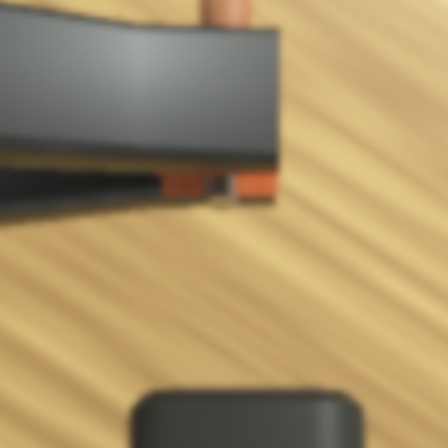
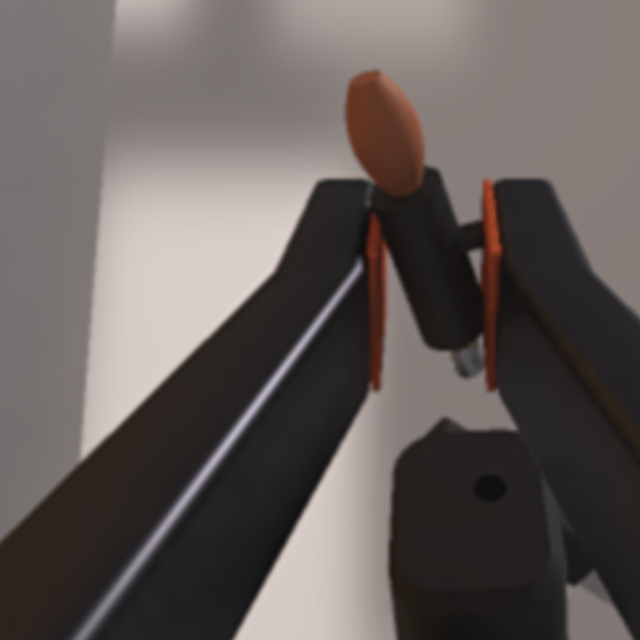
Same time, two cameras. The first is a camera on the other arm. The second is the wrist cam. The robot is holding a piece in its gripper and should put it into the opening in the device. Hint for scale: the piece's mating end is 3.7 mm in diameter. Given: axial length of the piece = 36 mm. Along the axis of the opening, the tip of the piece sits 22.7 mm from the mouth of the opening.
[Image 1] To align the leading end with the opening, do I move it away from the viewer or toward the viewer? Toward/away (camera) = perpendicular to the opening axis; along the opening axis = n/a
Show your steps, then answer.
Image 1: leading end at (220, 204), opening at (264, 395)
Image 2: leading end at (470, 366), opening at (489, 487)
Let g be the gap along the axis, d the offset away from image 1's camera, and s the offset to the right in image 1
s ≈ -5.1 mm
In image 1 it looks 22.4 mm out along the axis: 0.99 g - 0.13 d = 22.4
In image 2 it looks -1.2 mm across the axis (right is positive): -1.0 d - 0.01 s = -1.2
Solving: g = 22.8 mm, d = 1.3 mm
Final answer: toward
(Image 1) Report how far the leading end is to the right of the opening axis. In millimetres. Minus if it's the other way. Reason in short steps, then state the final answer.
Leading end at (220, 204), opening at (264, 395)
Gap along the axis ≈ 22.7 mm
Pushed straight in, it lands at (219, 397)
Its miss has a component of 44.8 px to the left
Scale that way ≈ 8.86 px/mm
Offset = 44.8 / 8.86 = 5.1 mm
Final answer: -5.1
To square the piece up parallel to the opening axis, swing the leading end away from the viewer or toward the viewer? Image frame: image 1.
away
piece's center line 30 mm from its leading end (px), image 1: (225, 7)
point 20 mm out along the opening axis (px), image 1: (263, 223)
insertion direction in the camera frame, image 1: [0.00, 0.94, -0.35]
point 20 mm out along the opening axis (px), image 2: (480, 354)
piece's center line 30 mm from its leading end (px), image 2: (384, 131)
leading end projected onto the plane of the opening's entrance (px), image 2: (482, 523)
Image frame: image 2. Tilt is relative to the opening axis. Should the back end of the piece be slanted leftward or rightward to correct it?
It should be slanted rightward.
